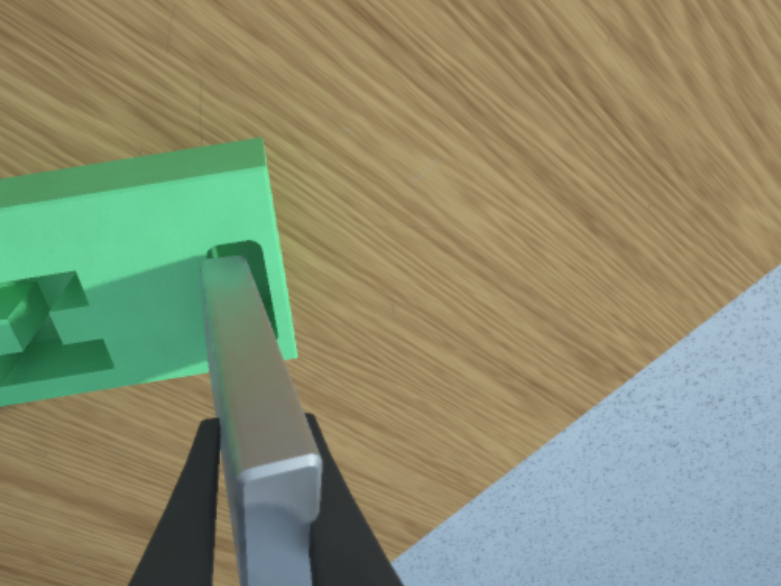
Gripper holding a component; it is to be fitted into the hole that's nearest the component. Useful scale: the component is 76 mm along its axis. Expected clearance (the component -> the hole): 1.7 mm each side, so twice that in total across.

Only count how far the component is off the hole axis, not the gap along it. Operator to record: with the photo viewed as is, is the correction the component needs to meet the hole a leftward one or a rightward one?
Rightward
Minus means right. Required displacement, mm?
-6.2 mm
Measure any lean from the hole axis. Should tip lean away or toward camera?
toward
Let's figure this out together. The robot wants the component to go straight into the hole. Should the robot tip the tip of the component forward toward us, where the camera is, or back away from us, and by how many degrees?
Forward toward us, 2 degrees.
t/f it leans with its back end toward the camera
true
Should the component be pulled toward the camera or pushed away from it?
pulled
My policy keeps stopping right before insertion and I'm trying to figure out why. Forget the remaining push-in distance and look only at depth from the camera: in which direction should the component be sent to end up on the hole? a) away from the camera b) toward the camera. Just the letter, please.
b
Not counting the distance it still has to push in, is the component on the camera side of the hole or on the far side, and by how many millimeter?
On the far side, 2.4 mm.
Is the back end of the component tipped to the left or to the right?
right
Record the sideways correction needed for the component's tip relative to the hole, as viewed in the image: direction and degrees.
Right, 10°
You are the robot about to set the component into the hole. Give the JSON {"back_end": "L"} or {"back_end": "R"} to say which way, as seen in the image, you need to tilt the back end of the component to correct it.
{"back_end": "L"}
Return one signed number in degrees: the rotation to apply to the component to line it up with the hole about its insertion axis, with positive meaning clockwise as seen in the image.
-8
